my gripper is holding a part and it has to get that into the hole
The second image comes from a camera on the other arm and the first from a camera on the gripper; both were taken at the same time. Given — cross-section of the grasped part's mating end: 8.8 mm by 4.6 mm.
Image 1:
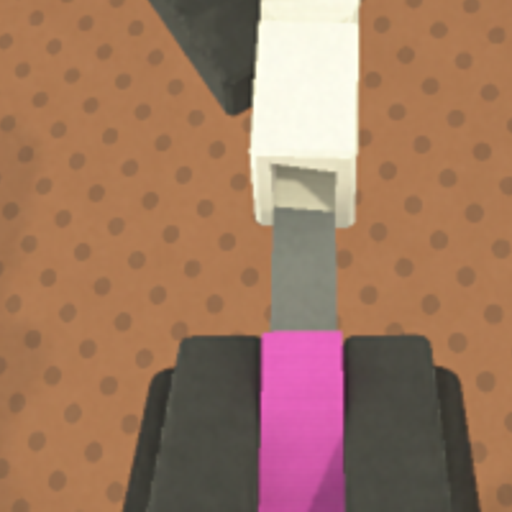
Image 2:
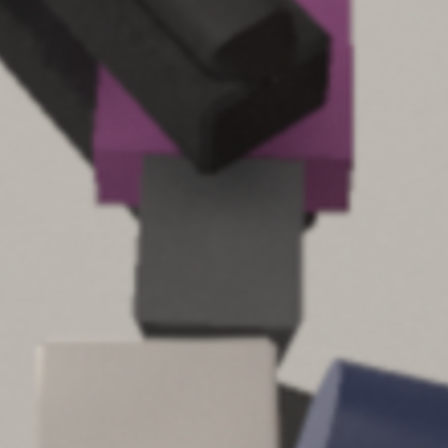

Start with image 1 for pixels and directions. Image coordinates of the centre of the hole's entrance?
[303, 193]
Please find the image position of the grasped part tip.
[305, 229]
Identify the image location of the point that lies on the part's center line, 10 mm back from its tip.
[305, 362]
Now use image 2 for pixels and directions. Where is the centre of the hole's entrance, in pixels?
[158, 372]
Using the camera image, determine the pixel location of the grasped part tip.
[216, 347]
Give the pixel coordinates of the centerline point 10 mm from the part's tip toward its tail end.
[222, 186]
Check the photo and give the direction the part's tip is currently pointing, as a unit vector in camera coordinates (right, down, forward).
[-0.04, 0.72, -0.69]
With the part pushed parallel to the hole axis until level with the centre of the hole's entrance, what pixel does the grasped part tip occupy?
[216, 373]
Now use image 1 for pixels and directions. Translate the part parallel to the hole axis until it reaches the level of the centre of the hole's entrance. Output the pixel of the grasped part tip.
[306, 211]
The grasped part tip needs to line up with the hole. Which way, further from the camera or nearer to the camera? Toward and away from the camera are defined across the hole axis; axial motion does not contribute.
Nearer
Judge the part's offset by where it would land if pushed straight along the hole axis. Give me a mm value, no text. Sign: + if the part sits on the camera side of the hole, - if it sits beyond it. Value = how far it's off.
-3.0
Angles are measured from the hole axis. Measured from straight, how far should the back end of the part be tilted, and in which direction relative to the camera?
2.0°, toward the camera
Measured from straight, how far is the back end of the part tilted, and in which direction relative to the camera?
2.0°, away from the camera
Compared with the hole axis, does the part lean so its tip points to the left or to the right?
Left
